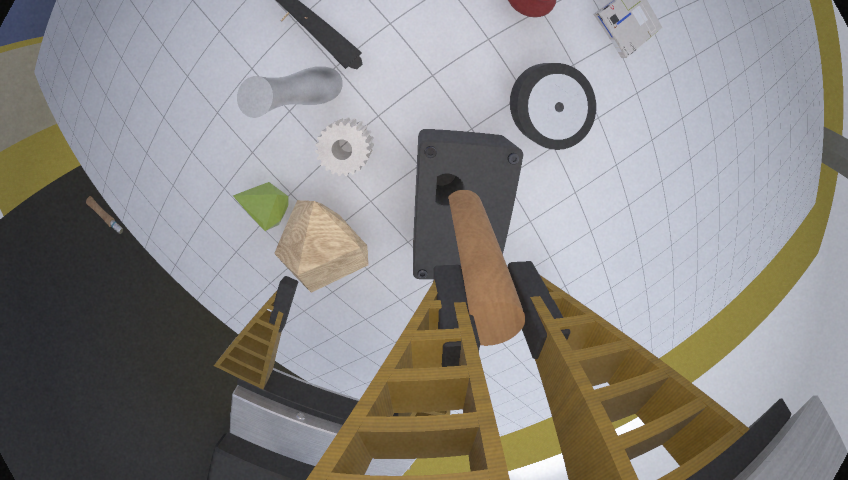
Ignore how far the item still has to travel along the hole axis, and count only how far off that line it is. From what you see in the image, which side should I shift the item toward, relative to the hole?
The left
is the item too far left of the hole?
no
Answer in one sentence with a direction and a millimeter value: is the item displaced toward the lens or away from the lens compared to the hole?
It is displaced 2 mm toward the lens.
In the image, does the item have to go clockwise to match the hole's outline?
Yes.
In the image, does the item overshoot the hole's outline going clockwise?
No.
